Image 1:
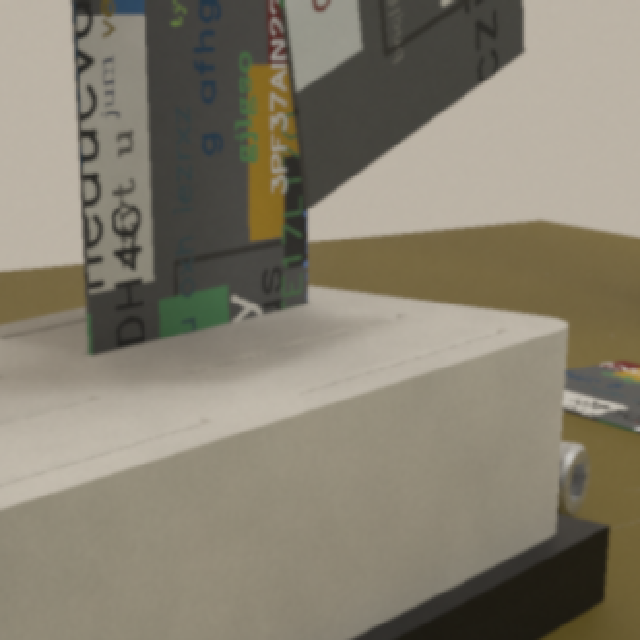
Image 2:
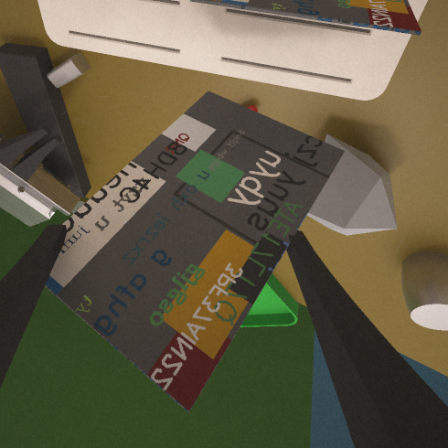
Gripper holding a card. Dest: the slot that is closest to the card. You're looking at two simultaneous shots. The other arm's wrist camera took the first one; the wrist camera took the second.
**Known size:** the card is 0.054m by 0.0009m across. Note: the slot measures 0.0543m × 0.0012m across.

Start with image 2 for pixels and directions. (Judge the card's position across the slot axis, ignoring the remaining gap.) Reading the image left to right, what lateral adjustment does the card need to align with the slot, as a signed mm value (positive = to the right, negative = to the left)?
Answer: +1 mm
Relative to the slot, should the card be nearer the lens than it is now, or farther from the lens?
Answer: Nearer
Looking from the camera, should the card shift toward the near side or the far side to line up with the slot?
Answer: Near side
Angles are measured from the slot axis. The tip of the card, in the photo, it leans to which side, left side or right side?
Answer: right
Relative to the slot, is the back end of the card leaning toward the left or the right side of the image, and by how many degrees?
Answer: Toward the left side, 20 degrees
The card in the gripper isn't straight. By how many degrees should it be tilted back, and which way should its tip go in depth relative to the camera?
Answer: 7°, tip away from the camera
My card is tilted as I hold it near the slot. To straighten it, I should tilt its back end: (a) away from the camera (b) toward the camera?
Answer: b
